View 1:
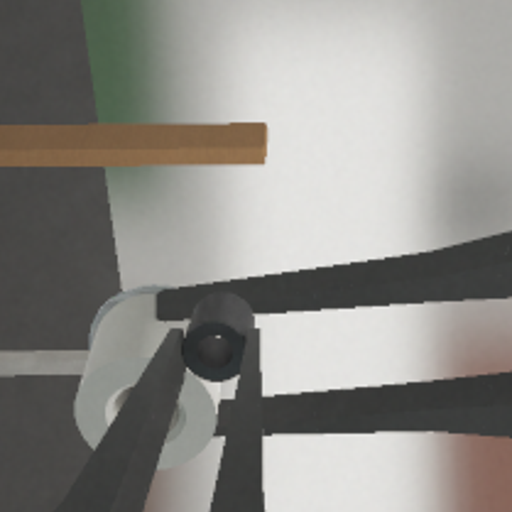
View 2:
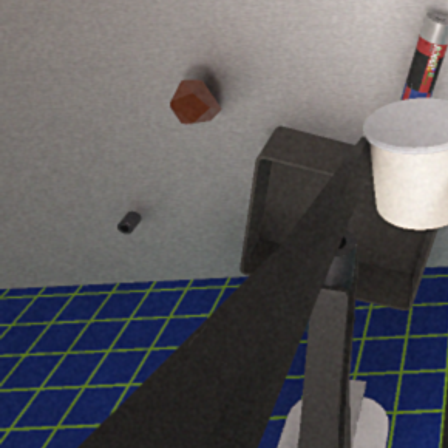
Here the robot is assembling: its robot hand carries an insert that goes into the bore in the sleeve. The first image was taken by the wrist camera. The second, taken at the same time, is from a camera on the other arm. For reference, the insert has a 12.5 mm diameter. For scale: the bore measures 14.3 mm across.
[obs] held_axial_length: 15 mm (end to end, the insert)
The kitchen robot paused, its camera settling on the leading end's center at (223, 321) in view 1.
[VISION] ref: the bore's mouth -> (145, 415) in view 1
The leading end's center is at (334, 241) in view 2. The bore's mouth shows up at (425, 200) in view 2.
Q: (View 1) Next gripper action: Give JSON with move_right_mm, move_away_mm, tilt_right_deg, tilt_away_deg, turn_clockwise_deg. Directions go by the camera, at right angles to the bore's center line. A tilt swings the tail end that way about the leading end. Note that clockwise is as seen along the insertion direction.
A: {"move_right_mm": -12.5, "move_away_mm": 27.9, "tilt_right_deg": 4, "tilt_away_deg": 10, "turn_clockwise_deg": 0}
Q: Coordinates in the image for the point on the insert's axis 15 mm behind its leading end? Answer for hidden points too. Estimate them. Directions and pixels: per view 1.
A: (215, 351)
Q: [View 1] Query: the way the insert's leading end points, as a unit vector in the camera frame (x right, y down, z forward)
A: [0.02, -0.35, 0.94]
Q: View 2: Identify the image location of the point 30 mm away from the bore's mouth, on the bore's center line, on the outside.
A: (429, 274)
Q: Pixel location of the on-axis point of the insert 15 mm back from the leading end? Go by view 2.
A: (331, 279)
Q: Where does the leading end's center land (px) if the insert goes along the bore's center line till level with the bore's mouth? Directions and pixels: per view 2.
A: (333, 235)
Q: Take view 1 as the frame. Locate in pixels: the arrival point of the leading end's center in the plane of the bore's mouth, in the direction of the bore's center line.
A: (224, 315)
